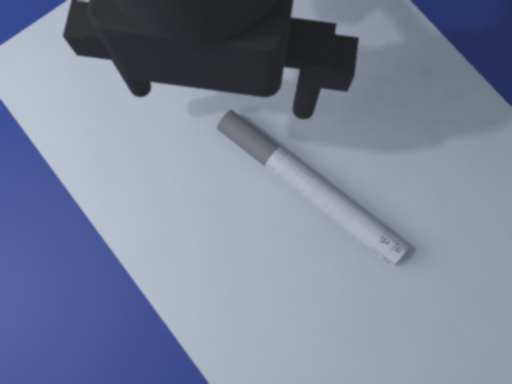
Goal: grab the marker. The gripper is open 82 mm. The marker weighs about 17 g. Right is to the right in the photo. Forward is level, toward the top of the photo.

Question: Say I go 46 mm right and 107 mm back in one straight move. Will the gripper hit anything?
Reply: No.
